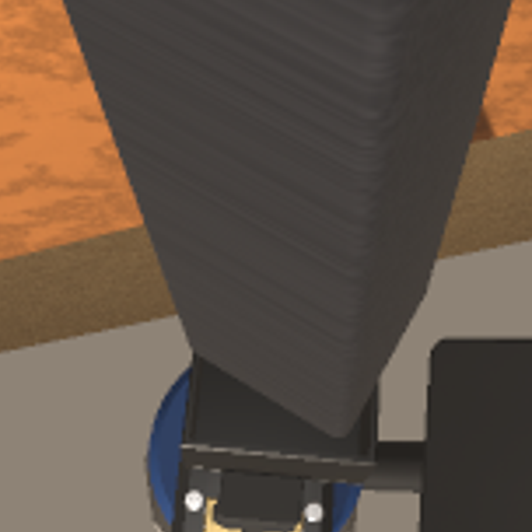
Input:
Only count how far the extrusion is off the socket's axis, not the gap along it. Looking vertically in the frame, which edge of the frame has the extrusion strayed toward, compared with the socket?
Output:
The top edge

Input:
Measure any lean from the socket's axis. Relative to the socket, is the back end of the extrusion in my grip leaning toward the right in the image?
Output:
No

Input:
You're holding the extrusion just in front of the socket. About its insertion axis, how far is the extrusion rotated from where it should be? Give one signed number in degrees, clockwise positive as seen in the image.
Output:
+26°

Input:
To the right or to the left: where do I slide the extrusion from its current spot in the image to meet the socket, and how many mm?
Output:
To the left, 2.9 mm

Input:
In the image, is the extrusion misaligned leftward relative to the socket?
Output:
No

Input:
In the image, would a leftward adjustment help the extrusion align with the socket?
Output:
Yes
